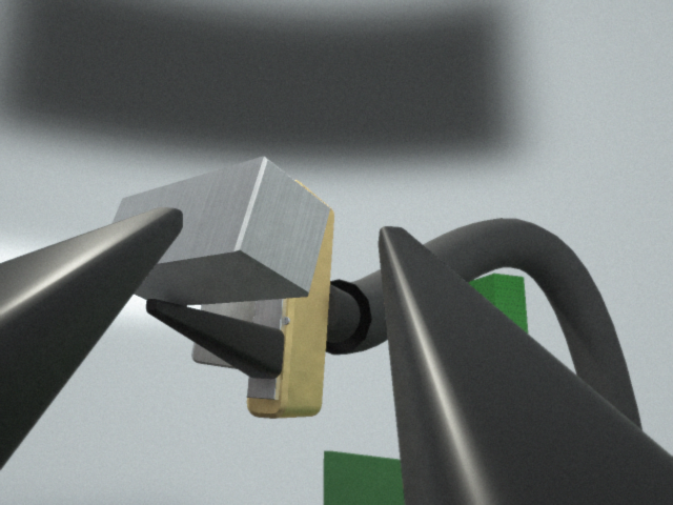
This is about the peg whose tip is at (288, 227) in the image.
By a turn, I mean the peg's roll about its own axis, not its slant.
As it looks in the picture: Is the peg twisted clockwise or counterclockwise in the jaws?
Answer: Clockwise
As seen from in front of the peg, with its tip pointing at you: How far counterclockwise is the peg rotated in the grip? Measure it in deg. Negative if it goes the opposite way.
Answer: -14.2
